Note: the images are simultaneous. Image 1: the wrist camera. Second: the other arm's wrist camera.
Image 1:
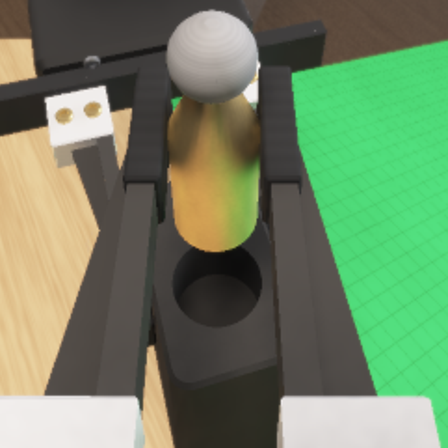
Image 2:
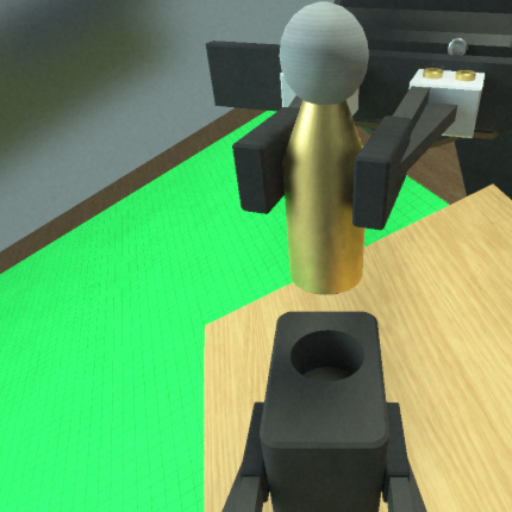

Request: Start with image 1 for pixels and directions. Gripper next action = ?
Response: It's lined up and straight, so guide it straight in.
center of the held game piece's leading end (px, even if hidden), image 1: (215, 214)
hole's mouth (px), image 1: (217, 281)
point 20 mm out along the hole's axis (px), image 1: (215, 226)
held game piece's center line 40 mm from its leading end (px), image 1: (212, 62)
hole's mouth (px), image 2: (327, 354)
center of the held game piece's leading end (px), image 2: (326, 274)
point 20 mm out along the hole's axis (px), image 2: (326, 289)
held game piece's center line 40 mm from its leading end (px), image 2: (324, 65)
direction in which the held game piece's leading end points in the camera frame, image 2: [-0.01, 0.75, 0.66]
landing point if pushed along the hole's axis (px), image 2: (327, 354)
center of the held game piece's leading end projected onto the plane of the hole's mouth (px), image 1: (217, 281)
